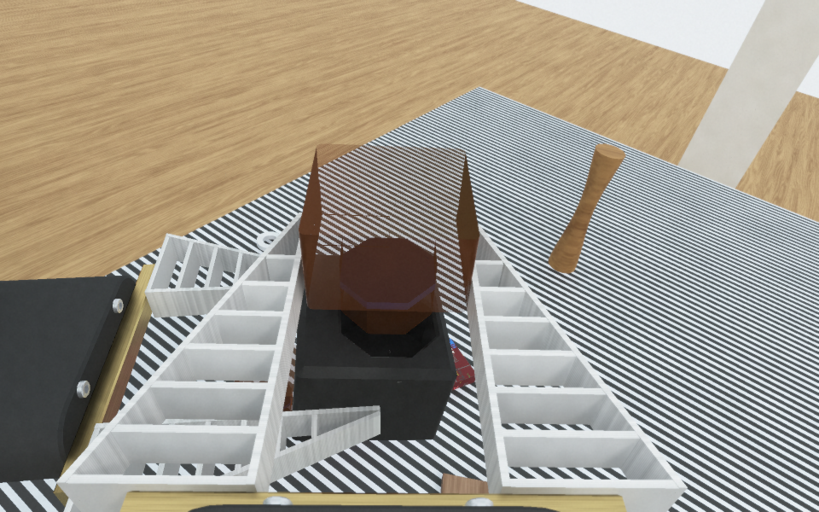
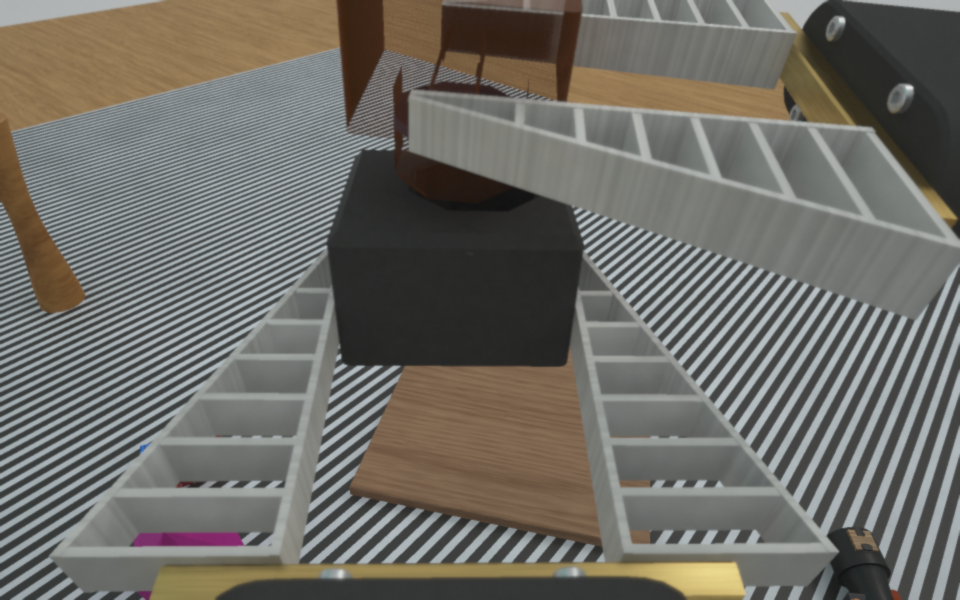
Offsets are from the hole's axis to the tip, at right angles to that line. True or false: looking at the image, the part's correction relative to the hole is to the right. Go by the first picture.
True
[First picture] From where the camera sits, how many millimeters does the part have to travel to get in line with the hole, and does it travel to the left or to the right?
1.5 mm, to the right
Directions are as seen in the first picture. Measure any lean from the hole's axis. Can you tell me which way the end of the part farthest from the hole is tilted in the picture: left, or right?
Left
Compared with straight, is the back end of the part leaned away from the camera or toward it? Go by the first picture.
Toward the camera
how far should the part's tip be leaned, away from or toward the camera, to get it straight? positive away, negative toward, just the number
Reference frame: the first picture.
-4°
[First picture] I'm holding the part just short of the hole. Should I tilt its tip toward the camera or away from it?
Toward the camera.
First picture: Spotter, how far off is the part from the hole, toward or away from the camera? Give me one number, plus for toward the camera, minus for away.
-4.2 mm
